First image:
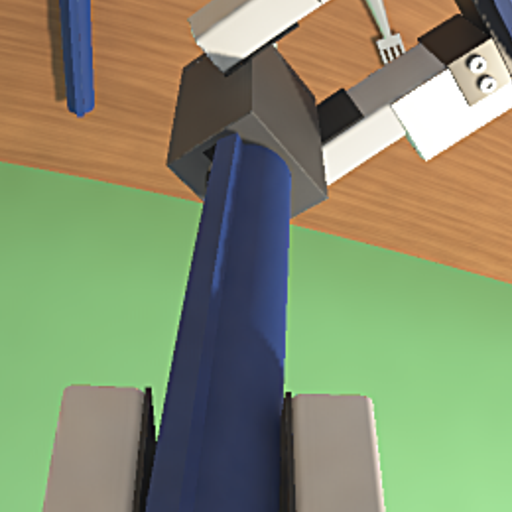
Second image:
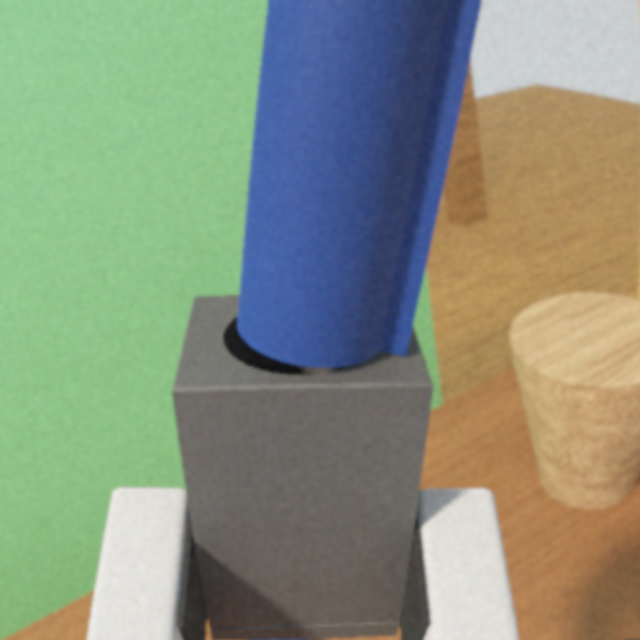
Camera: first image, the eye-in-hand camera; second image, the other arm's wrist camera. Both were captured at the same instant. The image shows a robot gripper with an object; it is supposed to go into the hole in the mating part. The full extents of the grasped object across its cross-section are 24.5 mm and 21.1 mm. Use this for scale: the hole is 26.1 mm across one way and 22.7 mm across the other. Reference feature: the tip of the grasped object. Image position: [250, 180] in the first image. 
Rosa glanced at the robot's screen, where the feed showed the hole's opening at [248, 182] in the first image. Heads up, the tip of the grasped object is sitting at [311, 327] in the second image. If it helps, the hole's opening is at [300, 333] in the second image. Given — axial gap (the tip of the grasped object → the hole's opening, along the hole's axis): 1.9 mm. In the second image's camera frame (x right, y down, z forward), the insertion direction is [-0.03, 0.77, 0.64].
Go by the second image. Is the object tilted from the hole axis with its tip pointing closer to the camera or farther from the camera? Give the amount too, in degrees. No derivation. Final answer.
0°

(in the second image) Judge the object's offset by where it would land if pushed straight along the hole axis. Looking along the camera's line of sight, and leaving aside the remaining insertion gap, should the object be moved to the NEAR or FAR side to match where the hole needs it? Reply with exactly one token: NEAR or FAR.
FAR

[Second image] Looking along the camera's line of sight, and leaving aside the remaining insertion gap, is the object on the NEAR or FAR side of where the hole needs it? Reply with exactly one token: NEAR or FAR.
NEAR

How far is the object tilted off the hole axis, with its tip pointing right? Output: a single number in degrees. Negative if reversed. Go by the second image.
-6

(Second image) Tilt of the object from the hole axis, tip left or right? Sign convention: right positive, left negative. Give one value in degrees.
-6

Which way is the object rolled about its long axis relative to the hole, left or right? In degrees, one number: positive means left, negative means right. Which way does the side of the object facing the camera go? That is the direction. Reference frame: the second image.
13

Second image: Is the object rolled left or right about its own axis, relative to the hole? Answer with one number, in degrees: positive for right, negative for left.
-13

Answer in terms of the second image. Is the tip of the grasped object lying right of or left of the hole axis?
right

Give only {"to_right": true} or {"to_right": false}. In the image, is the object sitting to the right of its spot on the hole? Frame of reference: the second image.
{"to_right": true}

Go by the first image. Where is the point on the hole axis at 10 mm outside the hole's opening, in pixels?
[248, 206]

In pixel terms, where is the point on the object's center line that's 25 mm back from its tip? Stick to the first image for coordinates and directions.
[243, 236]

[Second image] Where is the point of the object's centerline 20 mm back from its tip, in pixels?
[329, 195]

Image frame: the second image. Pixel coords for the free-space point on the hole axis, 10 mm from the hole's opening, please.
[300, 271]

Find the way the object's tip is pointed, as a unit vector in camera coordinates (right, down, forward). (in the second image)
[-0.14, 0.76, 0.63]

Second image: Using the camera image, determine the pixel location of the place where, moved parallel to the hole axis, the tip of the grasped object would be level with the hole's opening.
[311, 339]

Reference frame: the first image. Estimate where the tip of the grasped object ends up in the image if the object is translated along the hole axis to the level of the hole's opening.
[250, 175]

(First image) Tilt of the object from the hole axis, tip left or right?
right

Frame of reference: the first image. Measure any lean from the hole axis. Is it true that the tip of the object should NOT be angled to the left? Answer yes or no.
no

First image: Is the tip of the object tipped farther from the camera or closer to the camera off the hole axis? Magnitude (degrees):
5° farther

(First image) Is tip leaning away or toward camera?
away
